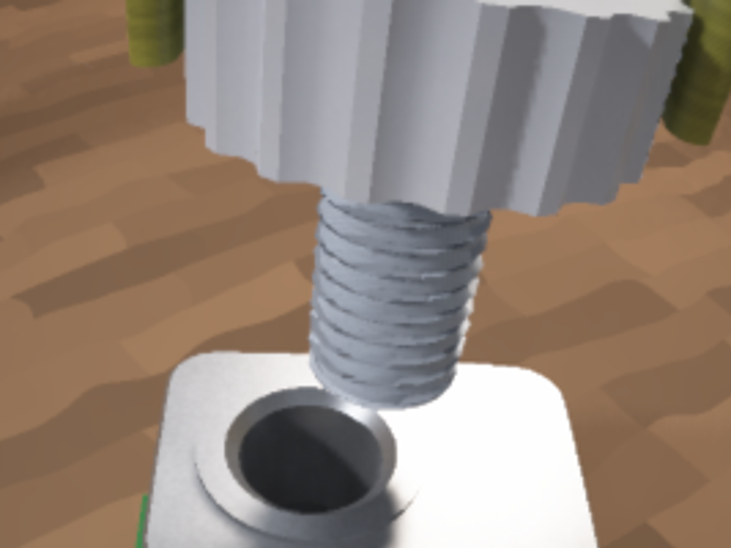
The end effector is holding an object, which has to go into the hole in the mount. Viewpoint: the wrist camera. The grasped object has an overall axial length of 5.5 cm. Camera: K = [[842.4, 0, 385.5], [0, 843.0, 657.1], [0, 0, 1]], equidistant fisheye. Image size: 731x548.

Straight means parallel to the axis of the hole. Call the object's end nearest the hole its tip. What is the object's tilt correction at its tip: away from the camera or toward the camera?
The tip needs 3° away from the camera.
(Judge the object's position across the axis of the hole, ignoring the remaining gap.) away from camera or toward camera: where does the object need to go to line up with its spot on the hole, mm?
toward camera, 4 mm
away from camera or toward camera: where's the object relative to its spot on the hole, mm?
away from camera, 4 mm
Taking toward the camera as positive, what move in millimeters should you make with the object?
4 mm
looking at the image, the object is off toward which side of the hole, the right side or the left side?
the right side
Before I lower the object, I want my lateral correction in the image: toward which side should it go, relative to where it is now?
The left.
